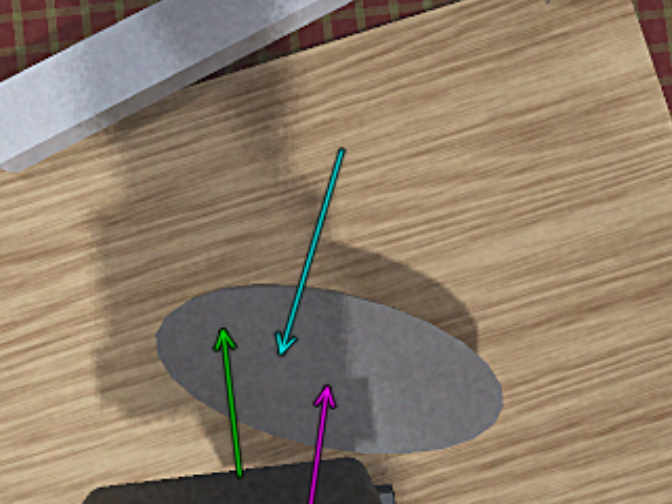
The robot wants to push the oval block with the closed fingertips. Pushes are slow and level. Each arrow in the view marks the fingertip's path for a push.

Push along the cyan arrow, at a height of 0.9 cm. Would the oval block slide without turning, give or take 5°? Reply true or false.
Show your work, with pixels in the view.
The push goes from [341, 150] to [281, 352].
In the view, it goes mostly down.
The center of mass is at [326, 363].
The push's line passes left of the center of mass.
Pushing down, left of the center of mass, turns it counterclockwise.
Answer: false
